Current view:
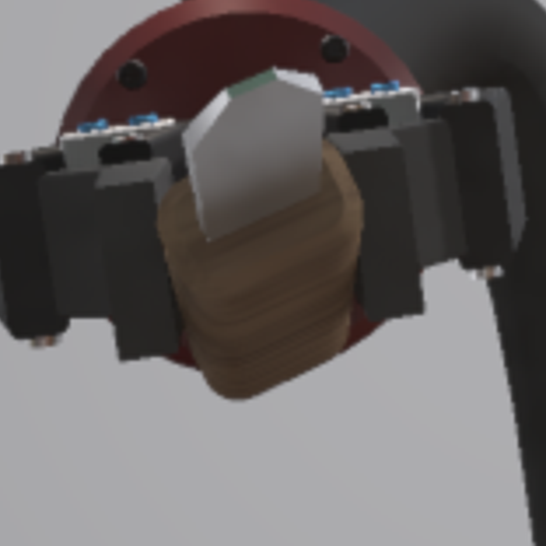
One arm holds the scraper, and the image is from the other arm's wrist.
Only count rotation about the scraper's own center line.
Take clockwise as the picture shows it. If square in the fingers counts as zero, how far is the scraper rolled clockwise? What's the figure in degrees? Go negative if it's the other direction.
-17
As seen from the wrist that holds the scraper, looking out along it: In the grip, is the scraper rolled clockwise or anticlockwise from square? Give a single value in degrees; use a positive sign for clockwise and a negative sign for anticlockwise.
17
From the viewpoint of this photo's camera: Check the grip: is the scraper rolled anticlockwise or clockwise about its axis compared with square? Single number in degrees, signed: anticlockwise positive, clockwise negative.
17
